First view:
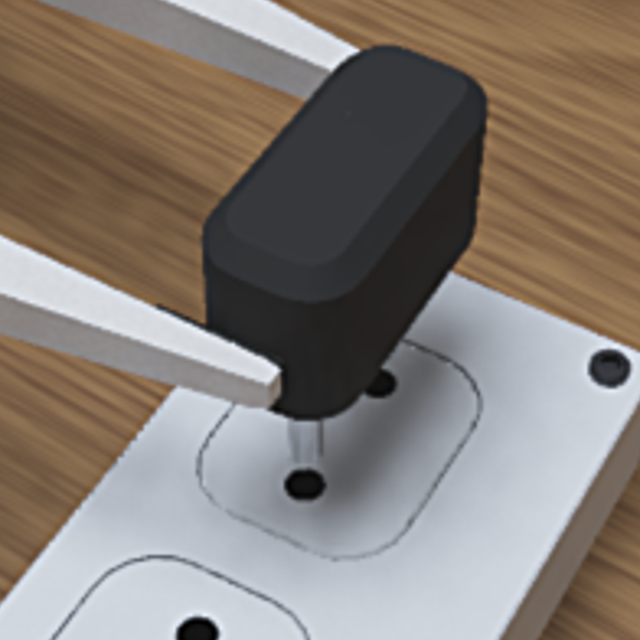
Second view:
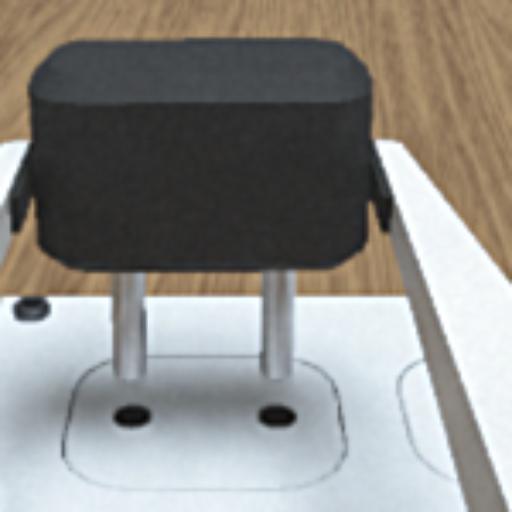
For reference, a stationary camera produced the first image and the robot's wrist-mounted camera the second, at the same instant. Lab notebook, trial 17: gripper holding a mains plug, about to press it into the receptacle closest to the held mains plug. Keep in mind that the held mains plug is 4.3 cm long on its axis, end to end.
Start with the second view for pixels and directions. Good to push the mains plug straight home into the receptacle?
Yes. It's lined up and straight, so slide it straight in.
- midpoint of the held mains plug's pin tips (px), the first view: (343, 400)
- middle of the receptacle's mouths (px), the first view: (342, 432)
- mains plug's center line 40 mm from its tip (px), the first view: (350, 171)
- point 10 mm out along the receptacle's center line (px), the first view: (343, 383)
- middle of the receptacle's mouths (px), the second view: (204, 416)
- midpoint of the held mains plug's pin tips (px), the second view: (203, 373)
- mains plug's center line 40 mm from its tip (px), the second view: (201, 82)
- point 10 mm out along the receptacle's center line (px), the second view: (204, 350)
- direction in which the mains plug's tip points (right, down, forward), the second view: [0.00, 0.95, 0.30]
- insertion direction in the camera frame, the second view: [0.00, 0.95, 0.30]
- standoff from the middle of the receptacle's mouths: 6.6 mm
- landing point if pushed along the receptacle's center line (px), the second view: (204, 416)
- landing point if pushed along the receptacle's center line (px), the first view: (342, 432)
